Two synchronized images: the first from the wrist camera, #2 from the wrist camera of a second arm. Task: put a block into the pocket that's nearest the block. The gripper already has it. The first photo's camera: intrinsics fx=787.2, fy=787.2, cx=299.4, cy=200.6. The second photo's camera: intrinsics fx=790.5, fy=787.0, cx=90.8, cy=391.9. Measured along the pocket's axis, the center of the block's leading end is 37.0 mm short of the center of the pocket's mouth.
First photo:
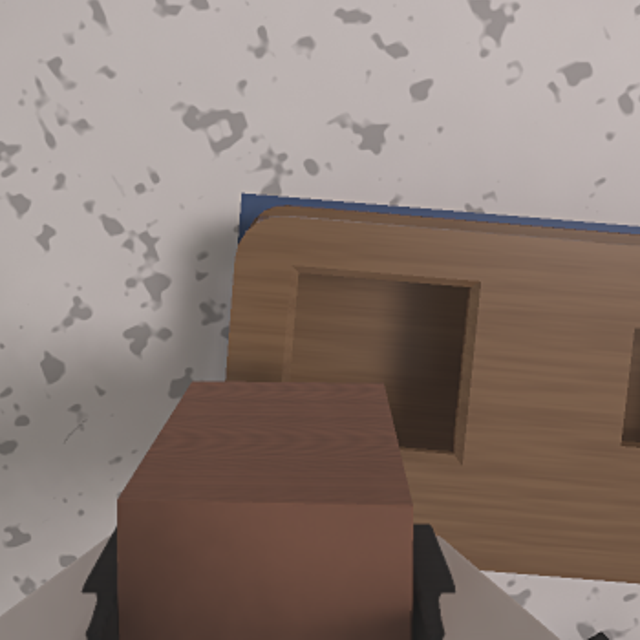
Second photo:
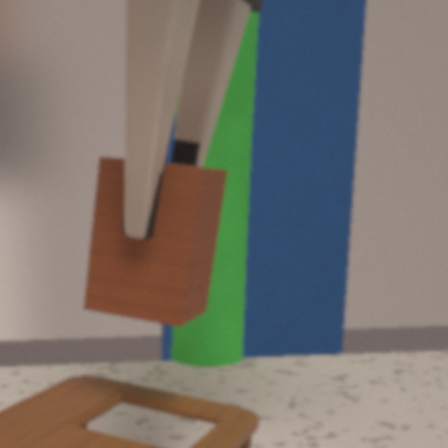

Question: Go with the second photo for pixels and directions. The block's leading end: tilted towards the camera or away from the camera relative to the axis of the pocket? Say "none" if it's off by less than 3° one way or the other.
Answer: none

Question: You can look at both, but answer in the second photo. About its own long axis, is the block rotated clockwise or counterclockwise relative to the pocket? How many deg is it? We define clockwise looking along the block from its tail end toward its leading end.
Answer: 5° counterclockwise

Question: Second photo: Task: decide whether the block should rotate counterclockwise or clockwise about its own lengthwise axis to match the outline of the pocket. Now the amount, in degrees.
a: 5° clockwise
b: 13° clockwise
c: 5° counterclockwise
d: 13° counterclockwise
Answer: a

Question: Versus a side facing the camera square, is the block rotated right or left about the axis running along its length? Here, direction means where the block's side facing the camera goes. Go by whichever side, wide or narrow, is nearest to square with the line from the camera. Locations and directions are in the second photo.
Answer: Left

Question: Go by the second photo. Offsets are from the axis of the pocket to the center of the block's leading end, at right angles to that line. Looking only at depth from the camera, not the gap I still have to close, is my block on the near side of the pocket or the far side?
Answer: It's on the far side.

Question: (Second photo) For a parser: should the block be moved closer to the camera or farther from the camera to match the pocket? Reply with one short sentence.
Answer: It should be moved closer to the camera.

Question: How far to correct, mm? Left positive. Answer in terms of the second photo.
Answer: -5.0 mm

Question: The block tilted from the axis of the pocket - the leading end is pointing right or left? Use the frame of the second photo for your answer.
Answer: Left

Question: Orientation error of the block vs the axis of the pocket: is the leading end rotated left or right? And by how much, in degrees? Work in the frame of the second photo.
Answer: 2° left
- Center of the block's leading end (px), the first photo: (287, 475)
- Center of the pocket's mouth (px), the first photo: (377, 366)
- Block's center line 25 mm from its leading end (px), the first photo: (279, 534)
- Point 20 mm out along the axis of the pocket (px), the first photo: (385, 392)
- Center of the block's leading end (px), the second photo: (146, 310)
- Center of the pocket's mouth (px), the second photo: (149, 419)
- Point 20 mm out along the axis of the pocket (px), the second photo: (154, 369)
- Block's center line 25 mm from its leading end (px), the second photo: (155, 247)
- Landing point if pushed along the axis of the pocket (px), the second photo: (138, 398)
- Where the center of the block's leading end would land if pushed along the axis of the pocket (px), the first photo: (290, 413)

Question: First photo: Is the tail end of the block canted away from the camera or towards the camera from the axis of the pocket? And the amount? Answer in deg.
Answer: 2° towards

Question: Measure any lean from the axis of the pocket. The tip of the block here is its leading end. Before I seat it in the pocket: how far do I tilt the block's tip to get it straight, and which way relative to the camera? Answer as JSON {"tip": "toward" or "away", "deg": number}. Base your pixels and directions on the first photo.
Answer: {"tip": "toward", "deg": 2}

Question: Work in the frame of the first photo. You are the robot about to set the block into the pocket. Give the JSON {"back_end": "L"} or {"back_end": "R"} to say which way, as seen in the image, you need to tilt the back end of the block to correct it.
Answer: {"back_end": "R"}

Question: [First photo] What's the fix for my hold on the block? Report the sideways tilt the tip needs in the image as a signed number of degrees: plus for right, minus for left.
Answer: -2°
